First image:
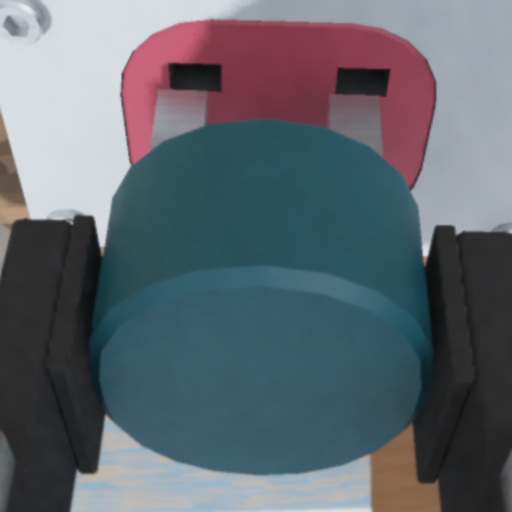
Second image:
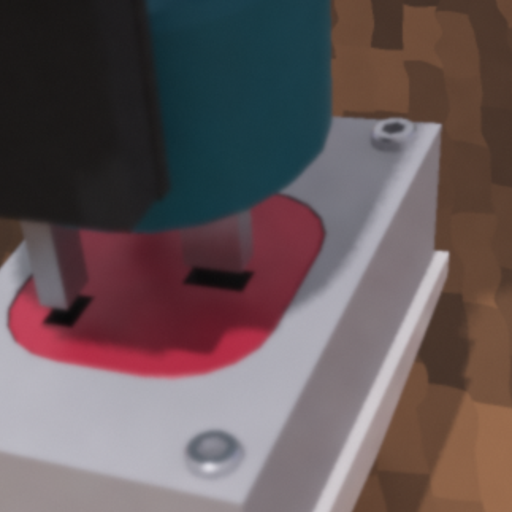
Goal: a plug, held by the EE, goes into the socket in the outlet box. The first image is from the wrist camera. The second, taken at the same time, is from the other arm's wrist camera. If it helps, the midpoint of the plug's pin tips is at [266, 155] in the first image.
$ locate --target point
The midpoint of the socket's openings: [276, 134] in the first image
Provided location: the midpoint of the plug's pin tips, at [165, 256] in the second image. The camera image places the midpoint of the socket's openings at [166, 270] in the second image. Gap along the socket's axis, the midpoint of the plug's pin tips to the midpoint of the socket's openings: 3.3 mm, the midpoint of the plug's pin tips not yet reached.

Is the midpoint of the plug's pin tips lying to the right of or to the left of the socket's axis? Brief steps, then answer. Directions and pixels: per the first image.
Leading end at [266, 155], socket at [276, 134]
Gap along the axis ≈ 3.3 mm
Pushed straight in, it lands at [266, 138]
Its miss has a component of 9.7 px left
Scale that way ≈ 7.12 px/mm
Offset = 9.7 / 7.12 = 1.4 mm
=> Left
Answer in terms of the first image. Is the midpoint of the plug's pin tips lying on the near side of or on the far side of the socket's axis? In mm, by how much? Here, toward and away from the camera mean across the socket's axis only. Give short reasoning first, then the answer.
The first image: leading end at [266, 155], socket at [276, 134]
The second image: leading end at [165, 256], socket at [166, 270]
Let g be the gap along the axis, d the offset away from the first image's camera, and s the offset to the right in the first image
s ≈ -1.4 mm
In the first image it looks 2.9 mm out along the axis: 0.68 g + 0.73 d + 0.01 s = 2.9
In the second image it looks 1.8 mm out along the axis: 0.83 g - 0.26 d + 0.49 s = 1.8
Solving: g = 3.3 mm, d = 0.9 mm
=> Far side, 0.9 mm
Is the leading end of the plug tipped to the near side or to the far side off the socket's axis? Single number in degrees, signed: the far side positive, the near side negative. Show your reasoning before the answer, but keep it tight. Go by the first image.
Leading end at [266, 155]
30 mm back along its center line: [261, 331]
If it were straight, that would be at [261, 331]
The difference has a component of 0.2 px to the near side
At about 4.81 px/mm, that's 0.2 / 4.81 = 0.0 mm
Its back end leans asin(0.0 / 30) = 0° that way
=> 0
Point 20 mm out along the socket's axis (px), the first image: [274, 242]
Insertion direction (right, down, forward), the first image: [0.02, -0.81, 0.58]
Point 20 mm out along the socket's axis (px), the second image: [147, 131]
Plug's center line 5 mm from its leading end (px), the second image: [161, 222]
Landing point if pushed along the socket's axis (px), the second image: [168, 277]
